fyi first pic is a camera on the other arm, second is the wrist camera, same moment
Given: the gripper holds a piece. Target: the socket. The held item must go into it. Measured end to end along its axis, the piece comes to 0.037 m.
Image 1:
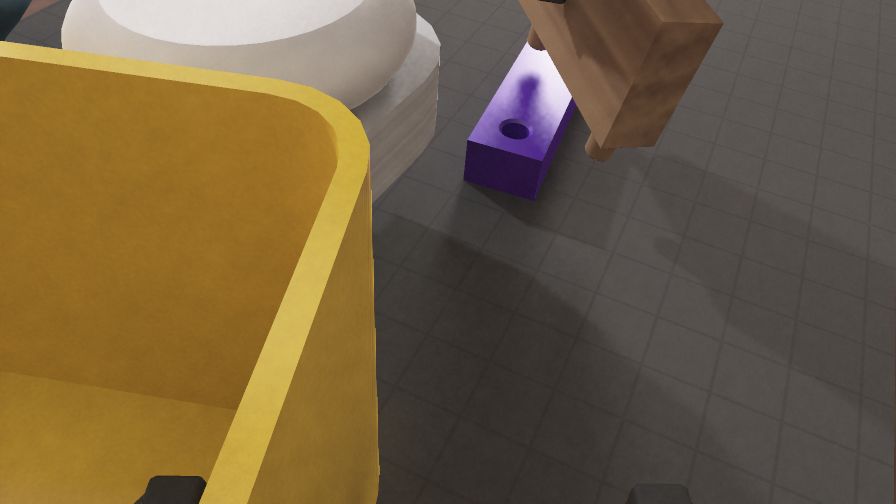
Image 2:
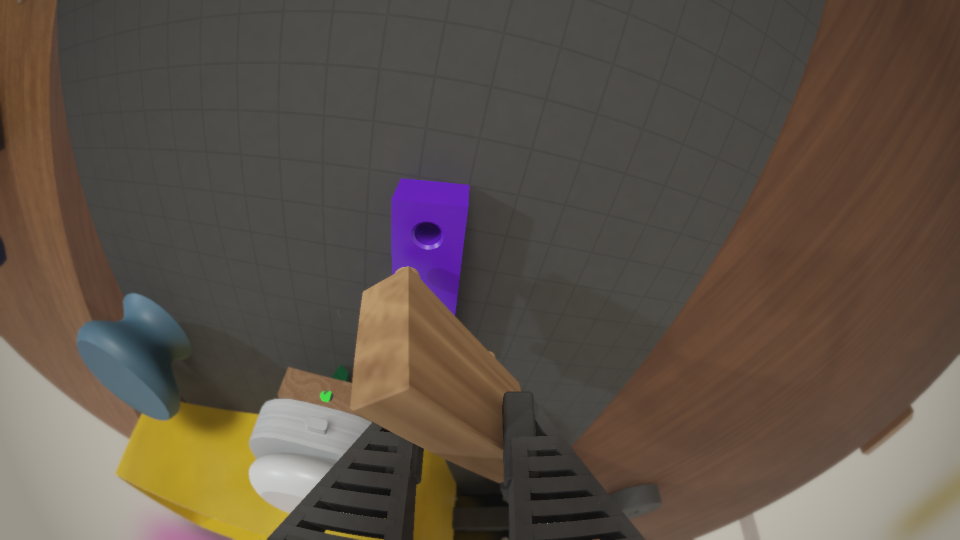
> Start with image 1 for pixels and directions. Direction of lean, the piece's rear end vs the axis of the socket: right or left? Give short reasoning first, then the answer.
Leading end at [565, 95]
20 mm back along its center line: [596, 18]
If it were straight, that would be at [583, 13]
The difference has a component of 13.5 px right
At about 4.85 px/mm, that's 13.5 / 4.85 = 2.8 mm
Its rear end leans asin(2.8 / 20) = 8° that way, so its leading end points left
Final answer: right

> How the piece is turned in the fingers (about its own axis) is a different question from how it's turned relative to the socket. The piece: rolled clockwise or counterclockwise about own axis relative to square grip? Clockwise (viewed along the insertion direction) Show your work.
Across its leading end, its midline runs from [554, 95] to [576, 95]
Square in the fingers, that would run from [553, 91] to [577, 99]
So it's rolled about 29° counterclockwise
Final answer: counterclockwise

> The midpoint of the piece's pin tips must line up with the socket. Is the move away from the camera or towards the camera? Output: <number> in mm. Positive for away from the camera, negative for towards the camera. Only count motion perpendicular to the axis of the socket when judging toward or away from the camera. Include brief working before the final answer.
Image 1: leading end at [565, 95], socket at [539, 84]
Image 2: leading end at [450, 320], socket at [424, 298]
Let g be the gap along the axis, d the offset away from image 1's camera, and s the offset to the right in image 1
s ≈ 6.5 mm
In image 1 it looks -1.4 mm out along the axis: 0.85 g + 0.53 d - 0.01 s = -1.4
In image 2 it looks 4.8 mm out along the axis: 0.68 g - 0.71 d - 0.18 s = 4.8
Solving: g = 2.3 mm, d = -6.2 mm
Final answer: 6.2

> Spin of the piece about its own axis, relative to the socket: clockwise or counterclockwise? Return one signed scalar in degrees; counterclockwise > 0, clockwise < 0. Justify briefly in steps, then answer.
Across its leading end, its midline runs from [554, 95] to [576, 95]
Matched to the socket, that would run from [553, 90] to [577, 99]
So it's rolled about 36° counterclockwise
Final answer: 36

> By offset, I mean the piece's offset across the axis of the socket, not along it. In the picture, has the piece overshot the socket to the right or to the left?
It has overshot to the right.
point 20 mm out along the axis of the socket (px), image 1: [554, 5]
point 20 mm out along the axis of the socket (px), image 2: [414, 358]
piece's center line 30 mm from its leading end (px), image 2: [462, 422]
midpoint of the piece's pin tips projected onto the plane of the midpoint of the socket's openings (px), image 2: [450, 314]
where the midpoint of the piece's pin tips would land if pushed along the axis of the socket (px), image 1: [563, 103]
